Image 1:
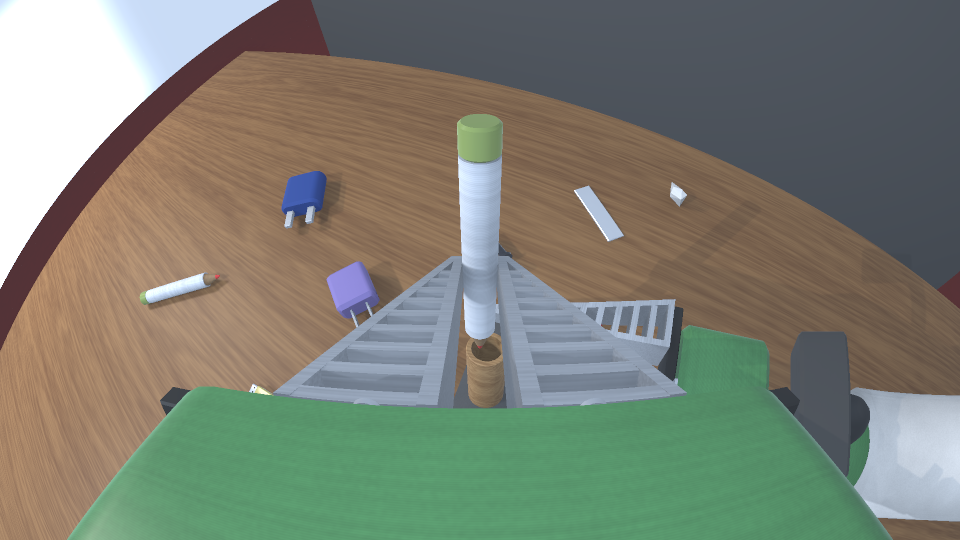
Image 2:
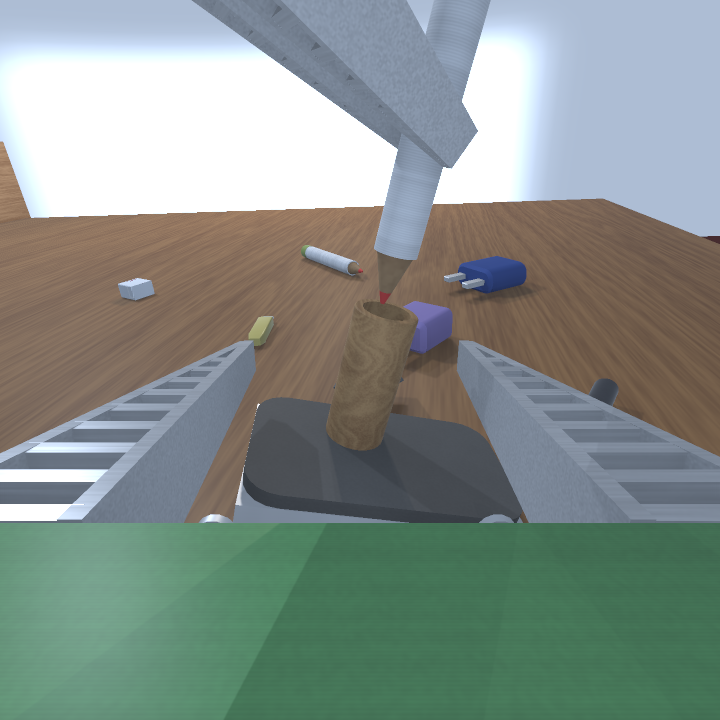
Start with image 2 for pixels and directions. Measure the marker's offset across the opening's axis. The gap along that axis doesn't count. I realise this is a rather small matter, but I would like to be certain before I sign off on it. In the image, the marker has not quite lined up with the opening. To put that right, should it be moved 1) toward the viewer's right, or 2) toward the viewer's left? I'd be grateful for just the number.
1
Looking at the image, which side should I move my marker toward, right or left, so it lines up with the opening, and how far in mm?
Right, 2.0 mm
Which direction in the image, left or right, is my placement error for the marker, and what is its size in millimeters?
Left, 2.0 mm
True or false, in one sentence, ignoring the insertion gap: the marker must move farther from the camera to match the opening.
False, it must not move farther from the camera.
